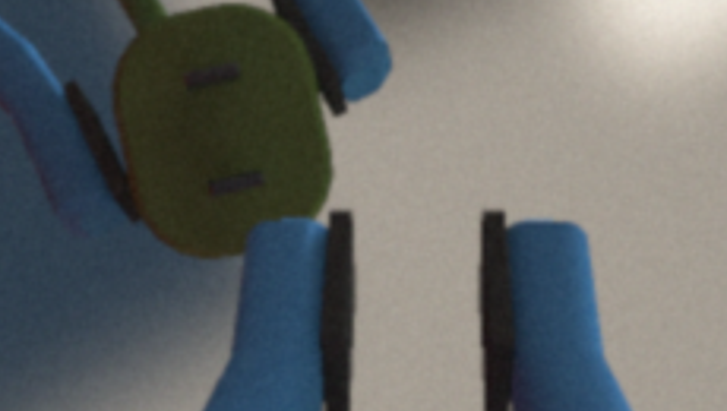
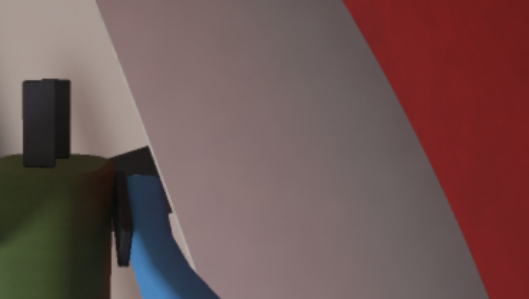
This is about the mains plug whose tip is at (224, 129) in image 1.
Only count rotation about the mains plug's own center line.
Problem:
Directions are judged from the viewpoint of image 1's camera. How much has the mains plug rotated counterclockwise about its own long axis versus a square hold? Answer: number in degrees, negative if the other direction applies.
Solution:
-14.8

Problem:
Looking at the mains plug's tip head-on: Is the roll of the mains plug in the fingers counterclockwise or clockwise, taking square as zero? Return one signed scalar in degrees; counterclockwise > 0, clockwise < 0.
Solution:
-14.8

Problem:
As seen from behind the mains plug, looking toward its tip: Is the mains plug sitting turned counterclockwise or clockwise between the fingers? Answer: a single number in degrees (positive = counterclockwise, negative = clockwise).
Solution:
14.8
